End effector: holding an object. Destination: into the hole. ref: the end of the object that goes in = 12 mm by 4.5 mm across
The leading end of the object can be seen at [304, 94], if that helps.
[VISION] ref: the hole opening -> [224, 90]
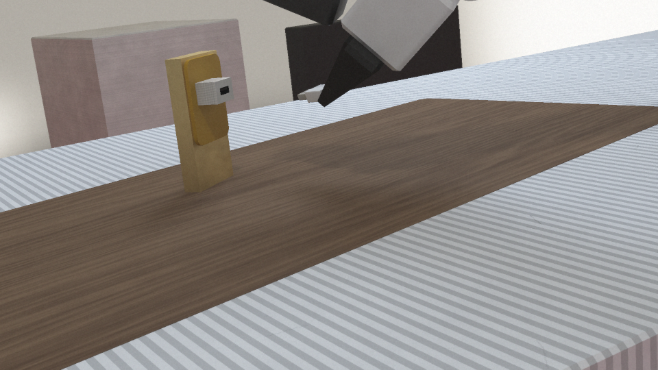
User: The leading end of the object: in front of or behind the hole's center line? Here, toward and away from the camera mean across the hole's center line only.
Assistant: behind
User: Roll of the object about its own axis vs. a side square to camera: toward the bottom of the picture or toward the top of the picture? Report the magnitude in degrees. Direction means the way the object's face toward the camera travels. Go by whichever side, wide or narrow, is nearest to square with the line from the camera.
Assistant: down, 16°
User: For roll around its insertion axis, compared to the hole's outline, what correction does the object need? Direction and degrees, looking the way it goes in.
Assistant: Clockwise 10°
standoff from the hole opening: 0.042 m
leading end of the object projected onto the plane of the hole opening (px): [253, 97]
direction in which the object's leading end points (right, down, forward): [-0.60, -0.02, 0.80]
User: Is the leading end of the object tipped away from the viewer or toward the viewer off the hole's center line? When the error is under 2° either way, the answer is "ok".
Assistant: away
